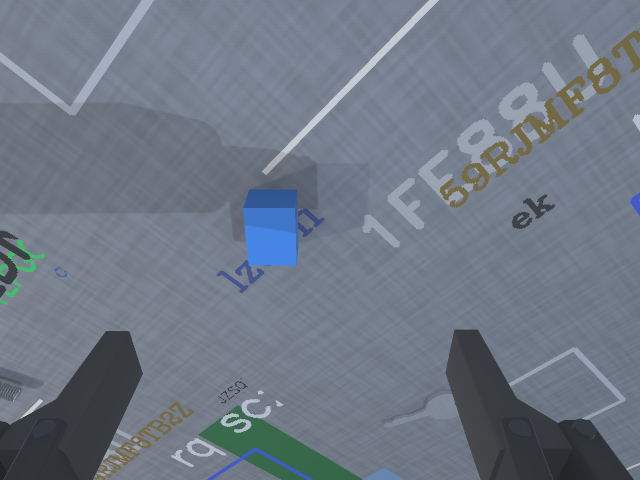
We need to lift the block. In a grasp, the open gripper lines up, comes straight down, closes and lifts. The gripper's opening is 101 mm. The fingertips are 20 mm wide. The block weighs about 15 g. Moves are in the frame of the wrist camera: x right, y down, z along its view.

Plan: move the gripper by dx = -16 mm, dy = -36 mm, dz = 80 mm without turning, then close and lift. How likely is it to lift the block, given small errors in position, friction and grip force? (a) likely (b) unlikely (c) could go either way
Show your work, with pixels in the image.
Open fingertips: (173, 240) and (370, 239)
Their height above the table: 14 mm
Way in: clear.
The fingers overlap it by 7 mm from their tips.
Width at the pads: 24 mm
Once gripped, the pads press on it head-on.
Weight: about 15 g
Center of mass: (272, 227), 6 mm horizontally from the middle of where it's gripped
The pads can hold that.
Answer: a
